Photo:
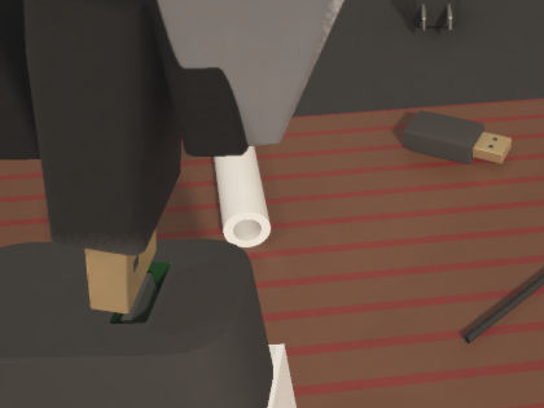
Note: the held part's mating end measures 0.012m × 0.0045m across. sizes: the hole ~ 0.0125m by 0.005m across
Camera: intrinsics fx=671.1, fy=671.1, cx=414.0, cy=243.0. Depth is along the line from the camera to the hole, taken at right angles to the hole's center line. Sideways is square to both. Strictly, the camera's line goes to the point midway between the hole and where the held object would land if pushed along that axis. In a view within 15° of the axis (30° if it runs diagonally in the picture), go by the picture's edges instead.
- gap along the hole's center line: 7 mm
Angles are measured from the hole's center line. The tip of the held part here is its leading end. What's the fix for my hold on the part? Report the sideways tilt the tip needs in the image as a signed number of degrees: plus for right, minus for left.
12°
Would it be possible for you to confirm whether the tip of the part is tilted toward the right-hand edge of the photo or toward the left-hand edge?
It is tilted toward the left-hand edge.
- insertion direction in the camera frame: [0.01, 0.78, 0.63]
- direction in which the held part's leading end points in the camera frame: [-0.24, 0.74, 0.63]
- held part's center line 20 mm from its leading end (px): [118, 147]
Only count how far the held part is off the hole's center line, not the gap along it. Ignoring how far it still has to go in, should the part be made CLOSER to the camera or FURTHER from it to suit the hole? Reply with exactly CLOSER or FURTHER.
FURTHER
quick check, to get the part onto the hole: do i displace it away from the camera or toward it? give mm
away from the camera, 5 mm
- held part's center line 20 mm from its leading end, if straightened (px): [73, 140]
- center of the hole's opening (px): [141, 291]
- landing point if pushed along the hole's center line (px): [139, 317]
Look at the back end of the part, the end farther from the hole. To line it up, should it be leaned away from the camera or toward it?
Away
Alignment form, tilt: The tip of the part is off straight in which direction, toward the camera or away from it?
The tip is off straight by 8° away from the camera.
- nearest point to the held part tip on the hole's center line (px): [127, 253]
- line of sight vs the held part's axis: 45 degrees
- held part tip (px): [125, 278]
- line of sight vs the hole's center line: 51 degrees
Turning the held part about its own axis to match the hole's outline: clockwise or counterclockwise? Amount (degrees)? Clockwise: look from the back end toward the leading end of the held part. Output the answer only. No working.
0 degrees
